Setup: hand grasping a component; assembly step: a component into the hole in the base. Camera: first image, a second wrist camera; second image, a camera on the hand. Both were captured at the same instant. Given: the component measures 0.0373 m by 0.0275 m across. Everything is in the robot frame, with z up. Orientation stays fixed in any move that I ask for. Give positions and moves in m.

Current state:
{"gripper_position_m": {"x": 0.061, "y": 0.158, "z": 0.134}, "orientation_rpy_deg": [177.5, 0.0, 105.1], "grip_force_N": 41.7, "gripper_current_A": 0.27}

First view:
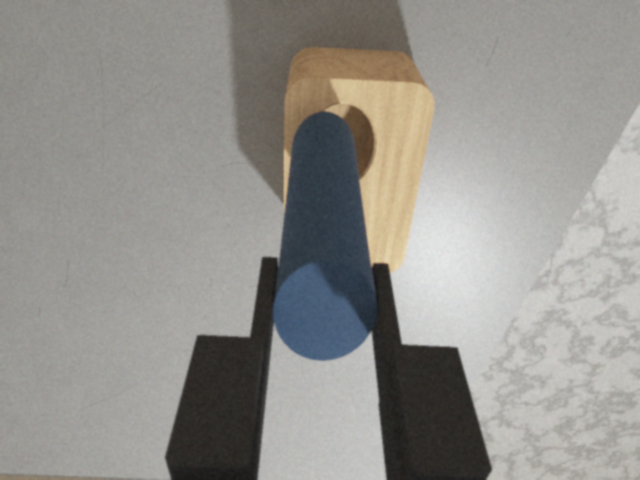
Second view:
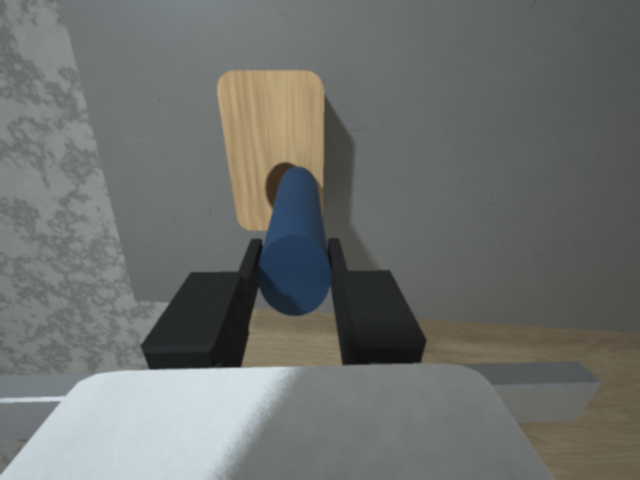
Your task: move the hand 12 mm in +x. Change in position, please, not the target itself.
{"x": 0.012, "y": 0.000, "z": 0.000}
